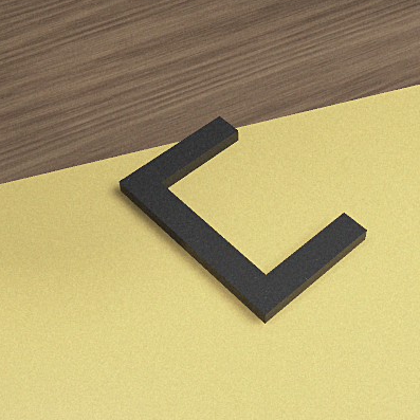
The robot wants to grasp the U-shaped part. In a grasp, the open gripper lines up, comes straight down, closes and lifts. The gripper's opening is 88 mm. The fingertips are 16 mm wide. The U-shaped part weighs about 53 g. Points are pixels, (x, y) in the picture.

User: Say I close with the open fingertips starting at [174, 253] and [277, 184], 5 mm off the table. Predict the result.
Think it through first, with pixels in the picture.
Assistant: Way in: clear.
The fingers overlap it by 5 mm from their tips.
Width at the pads: 19 mm
Once gripped, the pads press on it head-on.
Weight: about 53 g
Center of mass: [225, 220], 24 mm horizontally from the middle of where it's gripped
The pads can hold that.
Answer: It's held firmly, and lifts cleanly.
